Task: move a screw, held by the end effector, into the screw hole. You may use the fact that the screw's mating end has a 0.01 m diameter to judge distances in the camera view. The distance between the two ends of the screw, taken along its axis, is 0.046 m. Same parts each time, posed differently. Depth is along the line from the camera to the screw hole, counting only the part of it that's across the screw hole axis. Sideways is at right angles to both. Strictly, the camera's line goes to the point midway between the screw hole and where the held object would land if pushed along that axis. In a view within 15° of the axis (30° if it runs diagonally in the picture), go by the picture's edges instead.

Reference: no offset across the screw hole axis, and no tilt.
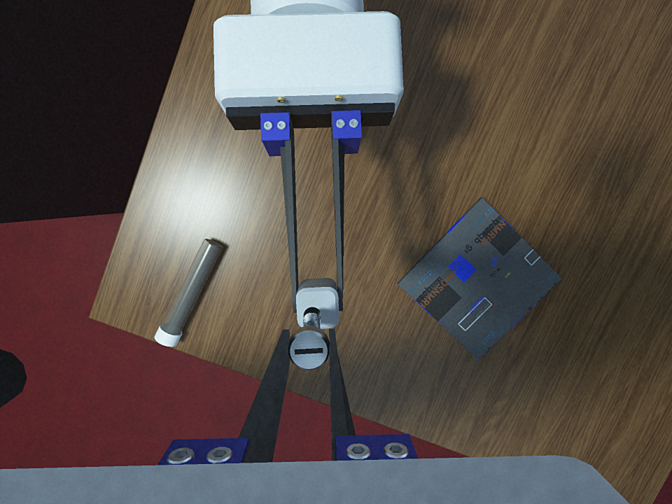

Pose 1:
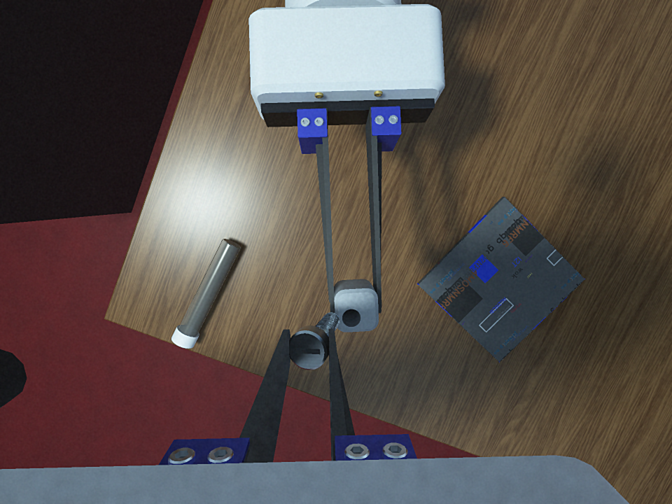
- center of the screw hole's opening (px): (351, 318)

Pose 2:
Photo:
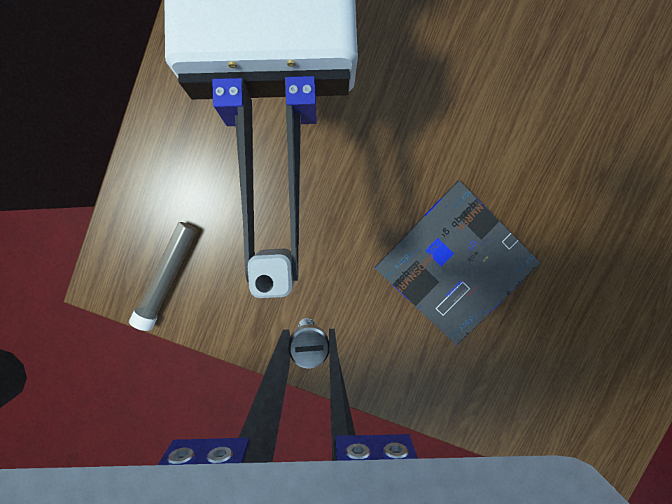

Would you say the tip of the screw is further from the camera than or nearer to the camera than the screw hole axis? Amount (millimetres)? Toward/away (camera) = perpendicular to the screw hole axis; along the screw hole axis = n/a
further, 13 mm

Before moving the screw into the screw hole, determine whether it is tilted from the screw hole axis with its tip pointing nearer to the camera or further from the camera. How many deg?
further, 6.6°
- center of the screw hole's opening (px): (264, 283)

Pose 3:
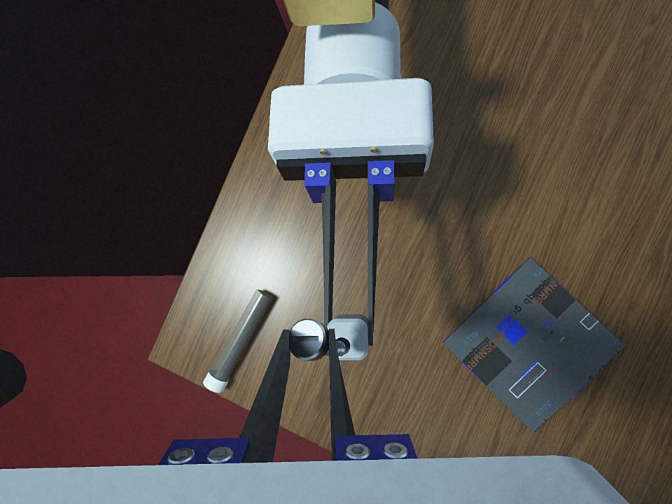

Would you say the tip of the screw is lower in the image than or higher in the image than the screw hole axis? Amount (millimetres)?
higher, 2 mm

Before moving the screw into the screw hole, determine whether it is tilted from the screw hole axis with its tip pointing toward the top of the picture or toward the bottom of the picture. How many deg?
down, 15.8°
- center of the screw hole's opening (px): (341, 346)

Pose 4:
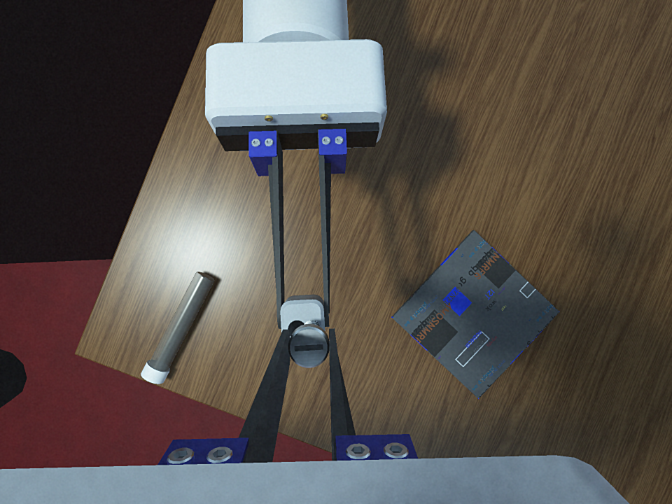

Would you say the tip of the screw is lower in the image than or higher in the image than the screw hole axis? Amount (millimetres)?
higher, 1 mm

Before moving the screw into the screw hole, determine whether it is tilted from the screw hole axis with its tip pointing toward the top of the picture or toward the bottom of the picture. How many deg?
0.0°
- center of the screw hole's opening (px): (297, 329)

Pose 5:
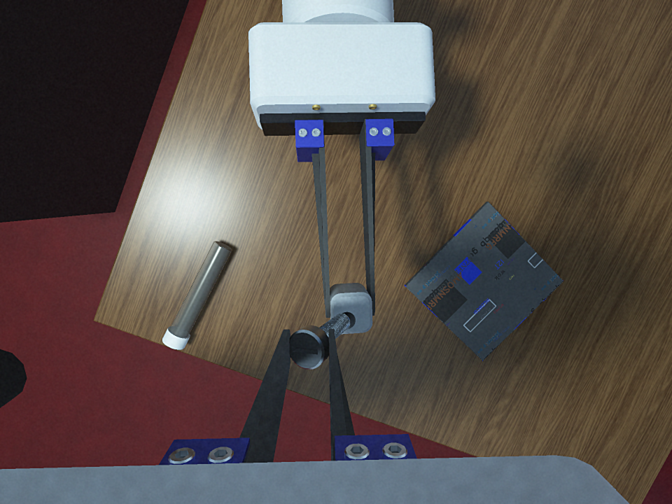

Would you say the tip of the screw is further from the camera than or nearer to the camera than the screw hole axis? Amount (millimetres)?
nearer, 5 mm
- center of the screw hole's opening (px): (346, 320)

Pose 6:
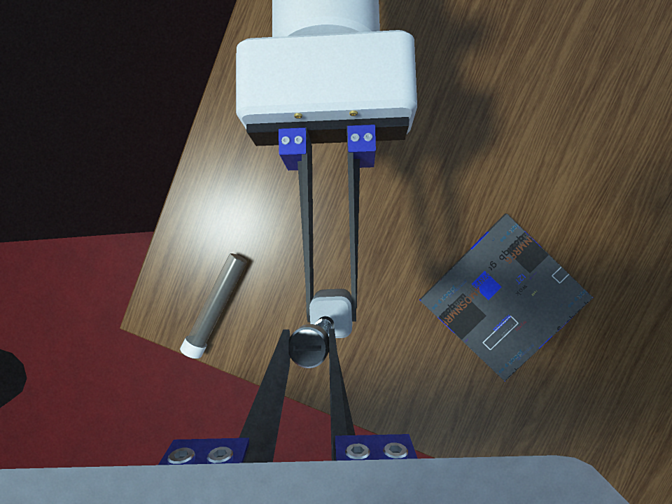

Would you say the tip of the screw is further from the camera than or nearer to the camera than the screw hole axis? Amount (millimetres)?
nearer, 2 mm

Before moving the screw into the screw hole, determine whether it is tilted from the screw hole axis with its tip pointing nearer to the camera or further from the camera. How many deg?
further, 1.9°
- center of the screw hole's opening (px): (325, 324)

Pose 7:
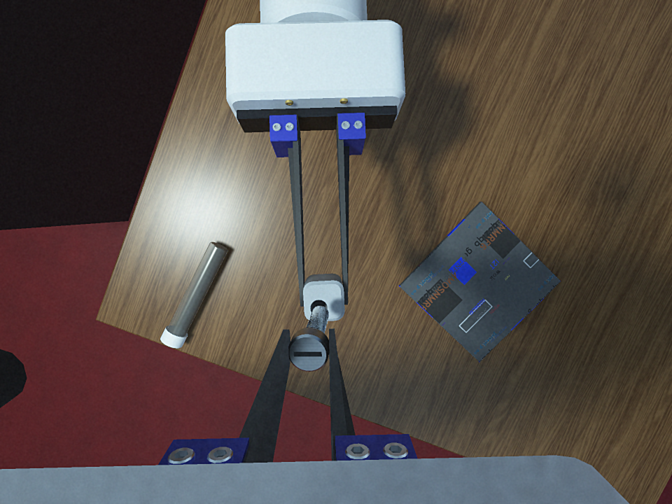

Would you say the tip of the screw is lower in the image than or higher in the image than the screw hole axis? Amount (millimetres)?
higher, 2 mm

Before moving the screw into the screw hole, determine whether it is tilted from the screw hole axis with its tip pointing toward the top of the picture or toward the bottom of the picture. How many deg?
up, 8.7°
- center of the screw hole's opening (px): (318, 308)
